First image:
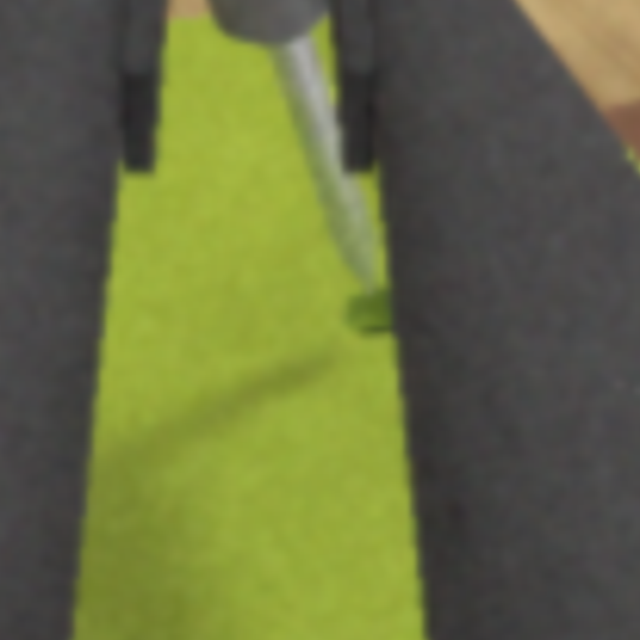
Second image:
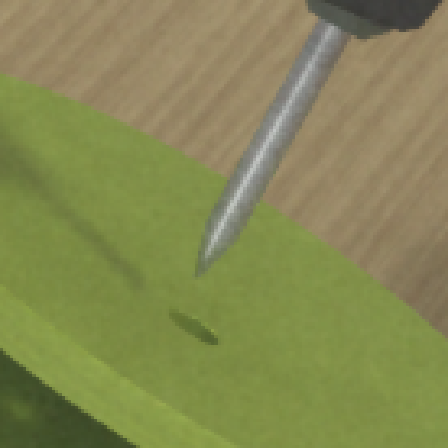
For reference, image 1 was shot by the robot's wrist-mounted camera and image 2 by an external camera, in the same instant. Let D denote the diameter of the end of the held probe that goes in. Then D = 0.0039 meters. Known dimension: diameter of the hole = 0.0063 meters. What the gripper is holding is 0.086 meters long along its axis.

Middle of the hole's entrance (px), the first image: [375, 309]
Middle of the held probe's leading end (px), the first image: [371, 292]
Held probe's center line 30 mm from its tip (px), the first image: [283, 25]
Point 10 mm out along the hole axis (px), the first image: [364, 227]
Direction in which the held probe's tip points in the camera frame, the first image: [0.27, 0.82, 0.51]
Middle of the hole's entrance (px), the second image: [194, 325]
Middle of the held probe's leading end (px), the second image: [195, 278]
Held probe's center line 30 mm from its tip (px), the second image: [334, 28]
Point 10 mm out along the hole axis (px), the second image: [243, 249]
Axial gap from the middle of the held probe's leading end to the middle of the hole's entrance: 4.8 mm
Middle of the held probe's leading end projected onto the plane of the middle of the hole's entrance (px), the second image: [171, 315]
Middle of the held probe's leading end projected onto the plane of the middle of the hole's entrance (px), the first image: [376, 331]
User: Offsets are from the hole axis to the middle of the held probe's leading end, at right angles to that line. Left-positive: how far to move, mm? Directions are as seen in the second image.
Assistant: -2.6 mm
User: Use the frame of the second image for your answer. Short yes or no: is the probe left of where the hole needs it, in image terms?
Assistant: Yes
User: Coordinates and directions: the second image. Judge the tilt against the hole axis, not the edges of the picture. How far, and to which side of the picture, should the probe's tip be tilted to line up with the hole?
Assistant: 4° to the left
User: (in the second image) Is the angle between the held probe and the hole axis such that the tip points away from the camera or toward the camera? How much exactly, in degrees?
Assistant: Toward, 7°
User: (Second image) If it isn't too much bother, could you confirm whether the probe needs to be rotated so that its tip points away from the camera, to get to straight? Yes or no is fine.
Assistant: Yes
